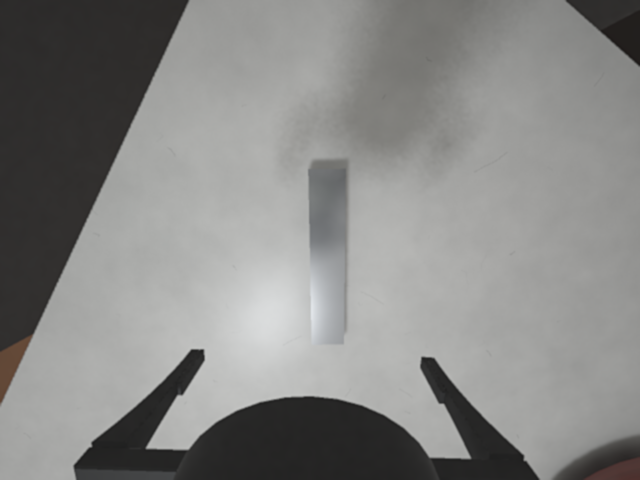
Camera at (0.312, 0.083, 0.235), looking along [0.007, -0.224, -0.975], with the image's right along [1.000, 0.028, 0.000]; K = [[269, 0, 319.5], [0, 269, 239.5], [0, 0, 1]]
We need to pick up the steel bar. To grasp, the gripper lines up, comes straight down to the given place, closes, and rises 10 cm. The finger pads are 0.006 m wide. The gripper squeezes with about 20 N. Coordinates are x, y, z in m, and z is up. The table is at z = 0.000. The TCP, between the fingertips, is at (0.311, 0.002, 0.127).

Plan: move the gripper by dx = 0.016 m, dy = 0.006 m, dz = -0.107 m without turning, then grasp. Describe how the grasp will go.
The fingers miss it, and close on air.

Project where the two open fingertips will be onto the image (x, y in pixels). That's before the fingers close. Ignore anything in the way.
(276, 267) and (393, 272)

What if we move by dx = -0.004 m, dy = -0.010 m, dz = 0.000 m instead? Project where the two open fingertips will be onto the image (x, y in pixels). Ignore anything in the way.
(198, 372) and (408, 379)
